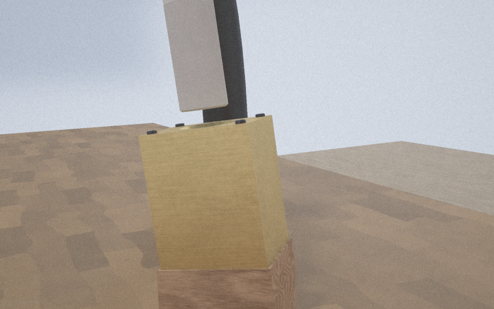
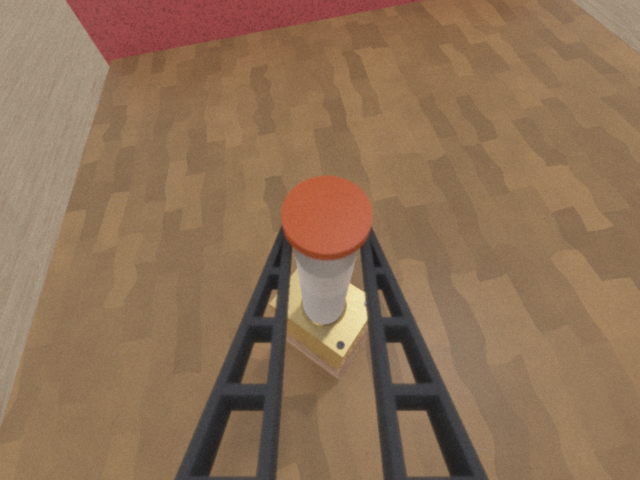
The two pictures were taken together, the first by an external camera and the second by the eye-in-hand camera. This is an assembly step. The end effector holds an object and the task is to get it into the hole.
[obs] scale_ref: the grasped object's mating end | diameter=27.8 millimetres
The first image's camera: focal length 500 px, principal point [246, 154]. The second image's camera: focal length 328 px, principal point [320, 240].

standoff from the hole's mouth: 9.1 mm
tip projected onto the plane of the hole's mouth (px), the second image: [323, 307]
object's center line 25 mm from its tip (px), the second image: [324, 292]
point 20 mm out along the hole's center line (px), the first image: [202, 89]
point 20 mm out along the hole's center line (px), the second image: [324, 296]
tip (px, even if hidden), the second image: [323, 304]
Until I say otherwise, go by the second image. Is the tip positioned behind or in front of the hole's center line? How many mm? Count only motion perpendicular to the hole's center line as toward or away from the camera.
2.2 mm in front
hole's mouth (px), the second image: [323, 304]
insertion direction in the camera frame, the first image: [0.14, 0.98, 0.13]
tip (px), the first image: [204, 108]
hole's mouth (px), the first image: [207, 124]
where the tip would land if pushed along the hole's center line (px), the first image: [206, 124]
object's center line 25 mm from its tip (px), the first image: [197, 64]
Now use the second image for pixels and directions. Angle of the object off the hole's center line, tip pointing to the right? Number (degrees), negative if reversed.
0
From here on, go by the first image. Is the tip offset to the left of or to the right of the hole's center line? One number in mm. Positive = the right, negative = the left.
-0.4
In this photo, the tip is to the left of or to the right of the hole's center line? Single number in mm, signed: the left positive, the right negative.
+0.4
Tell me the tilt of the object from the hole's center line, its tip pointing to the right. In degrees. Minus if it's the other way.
0
